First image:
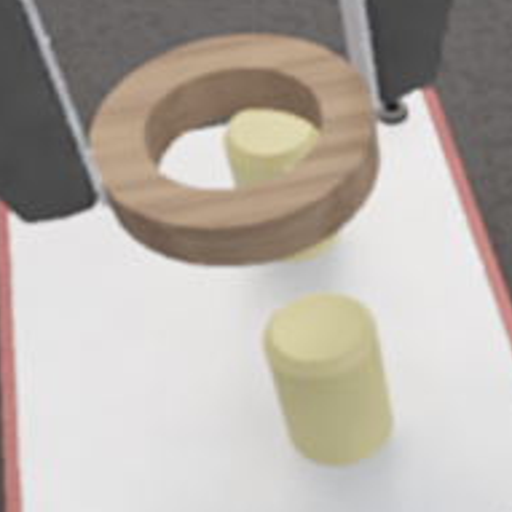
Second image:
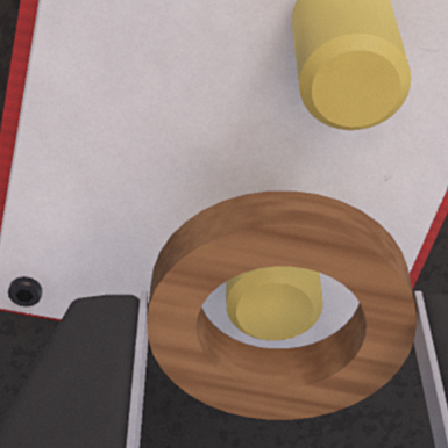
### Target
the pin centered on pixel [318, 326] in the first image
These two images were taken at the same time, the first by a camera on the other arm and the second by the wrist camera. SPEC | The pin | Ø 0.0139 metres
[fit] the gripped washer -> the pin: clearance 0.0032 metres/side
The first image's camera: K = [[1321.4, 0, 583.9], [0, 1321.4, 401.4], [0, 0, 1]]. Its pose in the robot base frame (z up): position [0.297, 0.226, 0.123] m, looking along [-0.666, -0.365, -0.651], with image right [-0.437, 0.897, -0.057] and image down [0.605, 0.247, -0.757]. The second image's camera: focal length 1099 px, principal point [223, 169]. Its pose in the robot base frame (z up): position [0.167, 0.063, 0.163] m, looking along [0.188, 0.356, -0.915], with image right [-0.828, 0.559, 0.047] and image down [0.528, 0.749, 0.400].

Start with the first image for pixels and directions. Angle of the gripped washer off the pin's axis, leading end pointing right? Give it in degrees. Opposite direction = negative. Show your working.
Leading end at [245, 169]
10 mm back along its center line: [227, 103]
If it were straight, that would be at [227, 101]
The difference has a component of 1.1 px left
At about 9.15 px/mm, that's 1.1 / 9.15 = 0.1 mm
Its back end leans asin(0.1 / 10) = 1° that way, so its leading end points right
Answer: +1
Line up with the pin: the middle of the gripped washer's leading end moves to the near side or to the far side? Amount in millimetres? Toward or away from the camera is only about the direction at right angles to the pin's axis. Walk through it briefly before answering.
The first image: leading end at [245, 169], pin at [318, 326]
The second image: leading end at [279, 291], pin at [274, 312]
Let g be the gap along the axis, d the offset away from the first image's camera, and s the offset to the right in the first image
s ≈ -3.7 mm
In the first image it looks 19.8 mm out along the axis: 0.68 g + 0.73 d + 0.01 s = 19.8
In the second image it looks -2.6 mm out along the axis: 0.67 g - 0.71 d + 0.21 s = -2.6
Solving: g = 13.1 mm, d = 15.0 mm
Answer: Near side, 15.0 mm
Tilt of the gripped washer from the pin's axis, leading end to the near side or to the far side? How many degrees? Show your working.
If it were straight, the gripped washer would be seen about 50° from end-on
It's seen about 48° from end-on
Its back end leans 50 - 48 = 2° to the near side, so its leading end points to the far side
Answer: Far side, 2°
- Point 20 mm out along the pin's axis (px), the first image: [288, 202]
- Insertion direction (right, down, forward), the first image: [0.00, 0.62, 0.78]
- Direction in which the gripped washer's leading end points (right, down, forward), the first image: [0.00, 0.59, 0.81]
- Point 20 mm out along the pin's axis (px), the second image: [280, 418]
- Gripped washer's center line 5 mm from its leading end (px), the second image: [280, 319]
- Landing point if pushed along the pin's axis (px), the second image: [275, 226]
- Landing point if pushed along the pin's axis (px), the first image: [266, 248]
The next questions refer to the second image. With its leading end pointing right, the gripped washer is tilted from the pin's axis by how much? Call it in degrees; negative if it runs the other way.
+1
